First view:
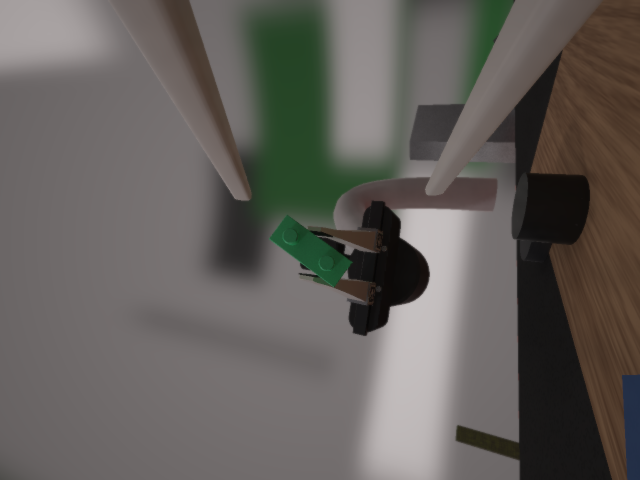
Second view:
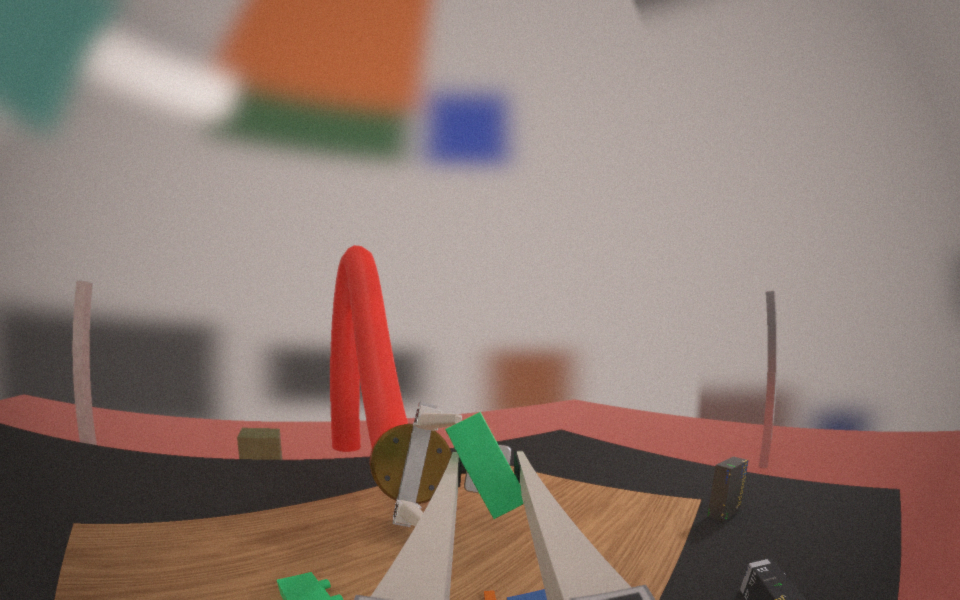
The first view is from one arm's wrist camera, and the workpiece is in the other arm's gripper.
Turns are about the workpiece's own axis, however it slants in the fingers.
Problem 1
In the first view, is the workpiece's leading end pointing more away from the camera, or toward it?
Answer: Toward
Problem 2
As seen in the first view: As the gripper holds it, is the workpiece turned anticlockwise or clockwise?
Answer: Clockwise
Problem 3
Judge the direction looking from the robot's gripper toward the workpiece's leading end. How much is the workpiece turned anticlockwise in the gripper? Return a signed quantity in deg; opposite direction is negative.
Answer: 28
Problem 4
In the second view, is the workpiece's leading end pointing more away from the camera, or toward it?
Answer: Away
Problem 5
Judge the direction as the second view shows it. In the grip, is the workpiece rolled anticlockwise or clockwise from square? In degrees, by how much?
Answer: 28° anticlockwise
